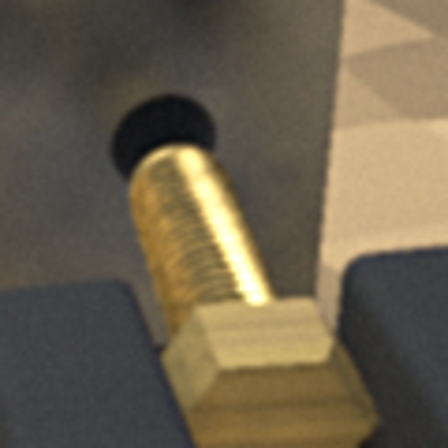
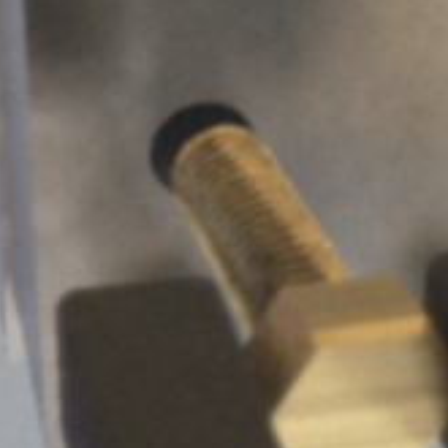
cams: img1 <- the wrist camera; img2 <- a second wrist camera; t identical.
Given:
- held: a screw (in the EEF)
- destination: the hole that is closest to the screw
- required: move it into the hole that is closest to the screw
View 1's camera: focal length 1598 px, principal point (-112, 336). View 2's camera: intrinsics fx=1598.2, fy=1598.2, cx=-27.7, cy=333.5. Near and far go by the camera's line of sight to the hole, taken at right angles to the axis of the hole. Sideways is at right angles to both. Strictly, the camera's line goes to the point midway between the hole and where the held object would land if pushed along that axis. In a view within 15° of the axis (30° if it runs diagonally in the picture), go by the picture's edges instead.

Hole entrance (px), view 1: (163, 143)
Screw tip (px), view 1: (178, 189)
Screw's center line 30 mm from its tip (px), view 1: (260, 416)
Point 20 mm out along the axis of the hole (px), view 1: (228, 271)
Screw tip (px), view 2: (219, 169)
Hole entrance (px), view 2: (202, 150)
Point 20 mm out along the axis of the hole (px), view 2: (260, 280)
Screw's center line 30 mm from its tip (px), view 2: (352, 394)
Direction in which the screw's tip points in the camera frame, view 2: [-0.15, -0.55, 0.82]
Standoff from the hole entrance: 5.6 mm
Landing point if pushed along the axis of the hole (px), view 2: (204, 137)
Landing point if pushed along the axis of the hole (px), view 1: (161, 156)

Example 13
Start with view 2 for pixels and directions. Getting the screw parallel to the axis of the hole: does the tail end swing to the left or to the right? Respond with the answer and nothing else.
Left

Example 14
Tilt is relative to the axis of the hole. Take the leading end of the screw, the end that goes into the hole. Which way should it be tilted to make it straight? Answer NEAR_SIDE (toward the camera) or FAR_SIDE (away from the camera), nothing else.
FAR_SIDE

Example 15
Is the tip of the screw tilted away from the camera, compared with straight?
No

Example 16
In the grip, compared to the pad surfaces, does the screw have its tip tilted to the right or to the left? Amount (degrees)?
Left, 4 degrees

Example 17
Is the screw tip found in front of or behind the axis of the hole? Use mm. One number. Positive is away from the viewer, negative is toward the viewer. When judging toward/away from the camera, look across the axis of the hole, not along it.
-1.1

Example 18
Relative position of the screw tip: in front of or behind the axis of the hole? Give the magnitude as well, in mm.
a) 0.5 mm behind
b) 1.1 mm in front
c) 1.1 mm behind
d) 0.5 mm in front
b
